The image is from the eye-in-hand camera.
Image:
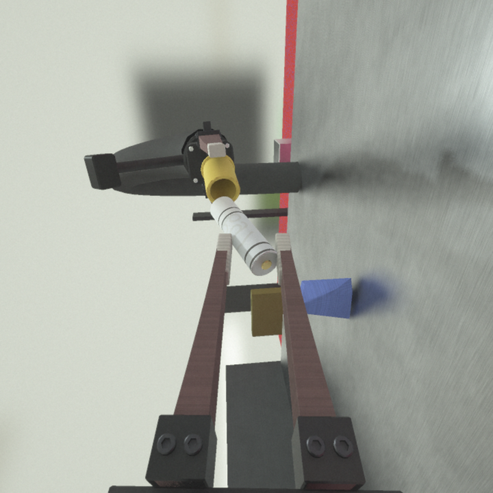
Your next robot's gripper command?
Tilt the grasped battery's rear end 16° left and 2° towards the camera, pivoting on its tip. Shift the grasped battery 3.6 mm right and 9.9 mm towards the camera. Then slide it straight in.
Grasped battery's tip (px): (222, 207)
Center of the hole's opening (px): (223, 191)
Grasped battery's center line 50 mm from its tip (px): (253, 248)
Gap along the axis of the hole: 4.5 mm
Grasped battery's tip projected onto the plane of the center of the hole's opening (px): (221, 204)
